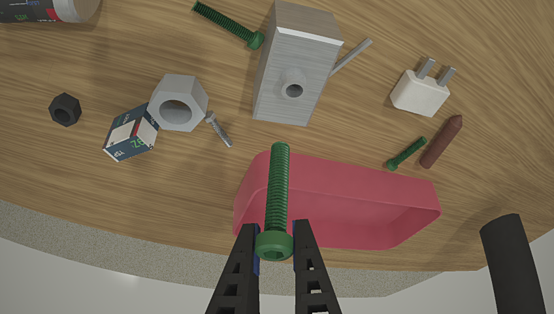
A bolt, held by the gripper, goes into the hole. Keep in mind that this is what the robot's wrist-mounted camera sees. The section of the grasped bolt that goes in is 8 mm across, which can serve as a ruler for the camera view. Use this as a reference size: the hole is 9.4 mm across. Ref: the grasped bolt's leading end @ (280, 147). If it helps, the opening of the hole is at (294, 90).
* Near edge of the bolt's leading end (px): (279, 140)
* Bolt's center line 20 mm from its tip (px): (278, 185)
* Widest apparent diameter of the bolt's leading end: 18 px
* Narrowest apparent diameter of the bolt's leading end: 13 px
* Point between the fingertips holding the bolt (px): (276, 224)
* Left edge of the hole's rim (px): (285, 91)
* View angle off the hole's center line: 40°
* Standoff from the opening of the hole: 45 mm
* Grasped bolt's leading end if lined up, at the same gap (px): (301, 157)
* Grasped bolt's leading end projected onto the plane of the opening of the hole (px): (277, 80)
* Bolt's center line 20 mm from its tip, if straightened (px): (282, 188)
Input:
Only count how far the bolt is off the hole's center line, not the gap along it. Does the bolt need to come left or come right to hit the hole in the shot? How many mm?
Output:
Right, 9 mm
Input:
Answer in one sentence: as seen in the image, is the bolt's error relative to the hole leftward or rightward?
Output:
Its error is leftward.
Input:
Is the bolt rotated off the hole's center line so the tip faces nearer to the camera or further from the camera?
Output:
Further
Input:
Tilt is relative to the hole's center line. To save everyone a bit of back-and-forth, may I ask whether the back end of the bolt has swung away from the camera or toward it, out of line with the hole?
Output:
Toward
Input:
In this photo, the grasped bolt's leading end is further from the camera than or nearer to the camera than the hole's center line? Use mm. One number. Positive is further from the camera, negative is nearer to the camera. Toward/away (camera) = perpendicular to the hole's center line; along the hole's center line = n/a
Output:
-8
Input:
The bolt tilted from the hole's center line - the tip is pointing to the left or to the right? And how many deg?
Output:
Right, 4°
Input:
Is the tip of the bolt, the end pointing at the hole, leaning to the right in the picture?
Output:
Yes
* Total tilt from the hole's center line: 6°
